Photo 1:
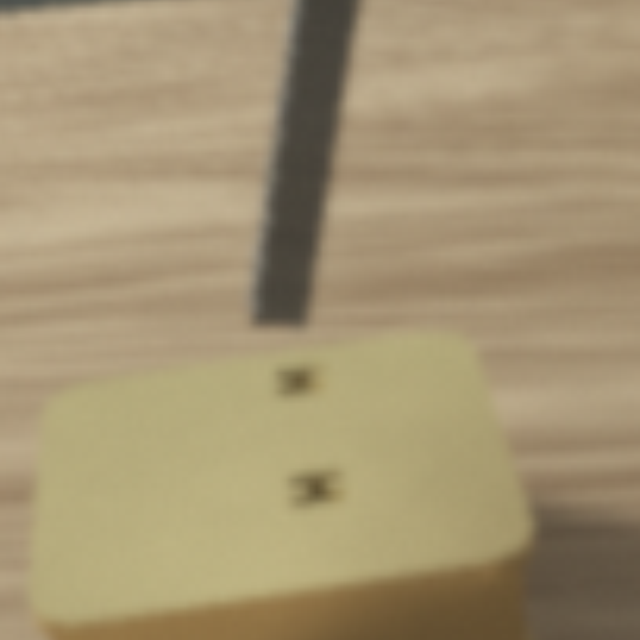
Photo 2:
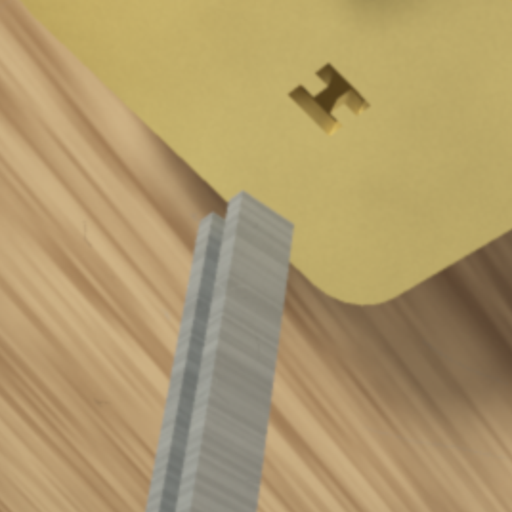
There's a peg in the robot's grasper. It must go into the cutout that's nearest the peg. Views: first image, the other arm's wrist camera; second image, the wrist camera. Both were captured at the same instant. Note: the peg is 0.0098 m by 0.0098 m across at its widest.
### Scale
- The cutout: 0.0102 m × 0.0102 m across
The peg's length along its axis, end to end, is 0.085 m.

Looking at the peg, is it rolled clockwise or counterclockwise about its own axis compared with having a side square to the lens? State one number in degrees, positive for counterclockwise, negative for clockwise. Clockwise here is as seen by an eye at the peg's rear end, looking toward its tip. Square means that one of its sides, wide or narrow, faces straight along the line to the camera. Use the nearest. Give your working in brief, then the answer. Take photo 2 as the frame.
Across its tip, its midline runs from (220, 205) to (271, 239)
Square to the camera, that would run from (213, 217) to (280, 228)
So it's rolled about 34° clockwise
Answer: -34
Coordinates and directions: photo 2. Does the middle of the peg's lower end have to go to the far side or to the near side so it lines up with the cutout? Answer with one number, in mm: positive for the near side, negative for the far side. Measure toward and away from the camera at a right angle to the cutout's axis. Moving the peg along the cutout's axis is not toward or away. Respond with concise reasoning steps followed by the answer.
Photo 2: tip at (246, 222), cutout at (328, 100)
Photo 1: tip at (277, 314), cutout at (317, 487)
Let g be the gap along the axis, d the offset away from photo 2's camera, and s the offset to the right in photo 2
s ≈ -2.5 mm
In photo 2 it looks 21.2 mm out along the axis: 0.58 g + 0.81 d + 0.01 s = 21.2
In photo 1 it looks 31.4 mm out along the axis: 0.83 g - 0.51 d + 0.21 s = 31.4
Solving: g = 37.9 mm, d = -0.9 mm
Answer: -0.9
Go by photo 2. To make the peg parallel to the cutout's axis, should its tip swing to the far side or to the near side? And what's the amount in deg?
Far side, 5°
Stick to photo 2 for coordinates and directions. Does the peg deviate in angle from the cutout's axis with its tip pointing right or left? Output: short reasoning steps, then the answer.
Tip at (246, 222)
30 mm back along its center line: (220, 389)
If it were straight, that would be at (175, 356)
The difference has a component of 54.5 px right
At about 7.58 px/mm, that's 54.5 / 7.58 = 7.2 mm
Its rear end leans asin(7.2 / 30) = 14° that way, so its tip points left
Answer: Left
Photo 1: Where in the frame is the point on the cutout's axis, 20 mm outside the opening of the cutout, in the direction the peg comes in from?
(304, 397)
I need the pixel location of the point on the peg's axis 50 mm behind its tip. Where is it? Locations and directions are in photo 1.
(318, 47)
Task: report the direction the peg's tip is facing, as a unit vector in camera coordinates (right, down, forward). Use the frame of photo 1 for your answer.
[-0.17, 0.81, 0.56]
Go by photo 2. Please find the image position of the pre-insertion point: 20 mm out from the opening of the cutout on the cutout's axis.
(294, 167)
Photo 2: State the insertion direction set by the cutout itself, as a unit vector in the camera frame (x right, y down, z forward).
[0.33, -0.63, 0.70]
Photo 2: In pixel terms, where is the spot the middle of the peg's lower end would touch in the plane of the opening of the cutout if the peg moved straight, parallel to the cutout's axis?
(317, 89)
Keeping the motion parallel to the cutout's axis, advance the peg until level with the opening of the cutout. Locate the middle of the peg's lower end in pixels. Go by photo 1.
(303, 490)
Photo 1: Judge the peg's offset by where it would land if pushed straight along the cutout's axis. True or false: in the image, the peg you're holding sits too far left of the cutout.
True
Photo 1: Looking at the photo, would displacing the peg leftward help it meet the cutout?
No
